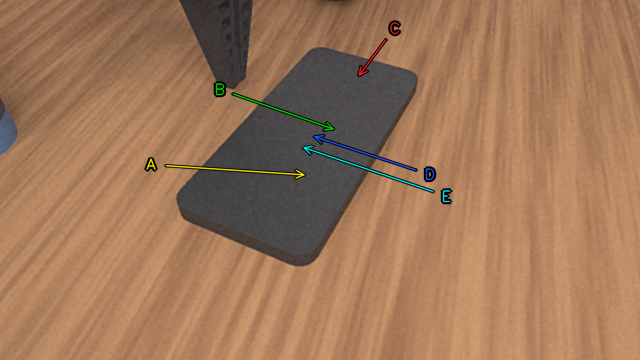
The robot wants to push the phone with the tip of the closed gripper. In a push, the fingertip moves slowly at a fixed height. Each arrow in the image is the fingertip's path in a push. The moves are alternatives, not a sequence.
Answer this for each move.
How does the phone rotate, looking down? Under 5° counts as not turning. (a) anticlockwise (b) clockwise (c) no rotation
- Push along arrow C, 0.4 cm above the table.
c
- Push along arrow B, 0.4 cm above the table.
b
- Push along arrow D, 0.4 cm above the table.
c
